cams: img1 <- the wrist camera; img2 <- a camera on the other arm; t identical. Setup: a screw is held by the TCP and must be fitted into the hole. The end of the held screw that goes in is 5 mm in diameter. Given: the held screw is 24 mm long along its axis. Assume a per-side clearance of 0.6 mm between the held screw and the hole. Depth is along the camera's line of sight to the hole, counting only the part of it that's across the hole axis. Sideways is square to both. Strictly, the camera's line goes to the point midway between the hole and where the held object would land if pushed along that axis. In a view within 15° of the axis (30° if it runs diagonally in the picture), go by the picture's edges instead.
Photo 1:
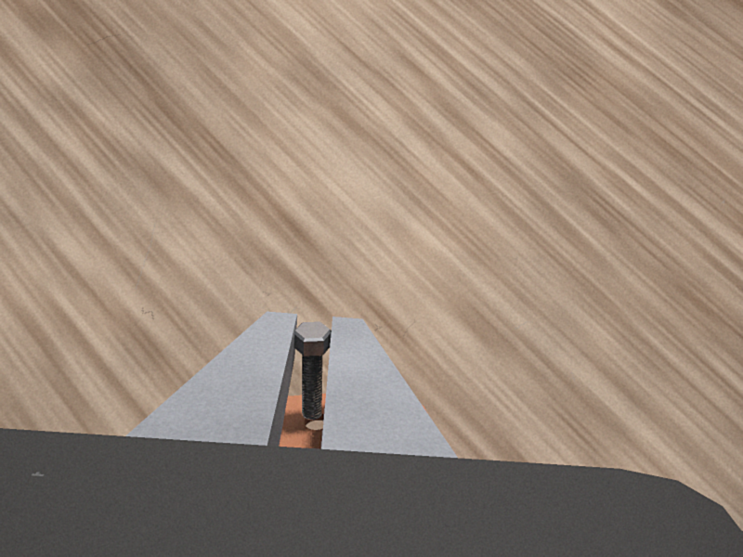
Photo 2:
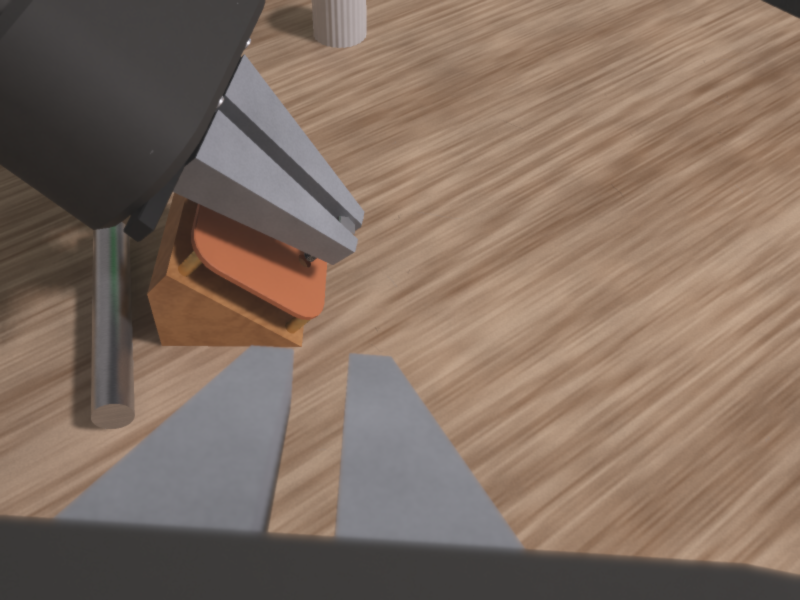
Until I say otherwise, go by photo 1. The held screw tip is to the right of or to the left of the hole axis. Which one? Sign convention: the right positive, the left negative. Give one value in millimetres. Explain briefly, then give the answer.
Tip at [311, 413], hole at [316, 421]
Gap along the axis ≈ 2.0 mm
Pushed straight in, it lands at [312, 420]
Its miss has a component of 4.4 px to the left
Scale that way ≈ 4.08 px/mm
Offset = 4.4 / 4.08 = 1.1 mm
Answer: -1.1
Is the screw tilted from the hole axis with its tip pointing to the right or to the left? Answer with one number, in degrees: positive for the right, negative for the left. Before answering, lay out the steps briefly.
Tip at [311, 413]
20 mm back along its center line: [312, 345]
If it were straight, that would be at [307, 345]
The difference has a component of 4.9 px to the right
At about 4.36 px/mm, that's 4.9 / 4.36 = 1.1 mm
Its tail end leans asin(1.1 / 20) = 3° that way, so its tip points to the left
Answer: -3
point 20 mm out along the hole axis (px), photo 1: [312, 353]
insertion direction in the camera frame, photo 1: [0.01, 0.89, 0.46]
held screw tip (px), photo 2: [308, 256]
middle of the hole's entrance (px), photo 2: [304, 261]
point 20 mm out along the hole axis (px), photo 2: [336, 232]
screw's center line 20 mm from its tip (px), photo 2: [340, 230]
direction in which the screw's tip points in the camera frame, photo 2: [-0.66, 0.47, 0.58]
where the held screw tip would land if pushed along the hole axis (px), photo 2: [305, 259]
